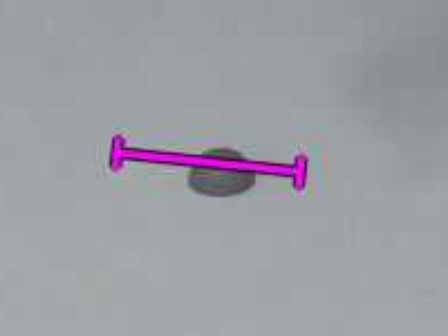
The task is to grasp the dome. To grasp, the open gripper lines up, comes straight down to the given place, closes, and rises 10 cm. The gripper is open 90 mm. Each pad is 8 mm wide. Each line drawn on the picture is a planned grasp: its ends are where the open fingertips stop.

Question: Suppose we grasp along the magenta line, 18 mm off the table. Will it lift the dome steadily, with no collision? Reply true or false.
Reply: false
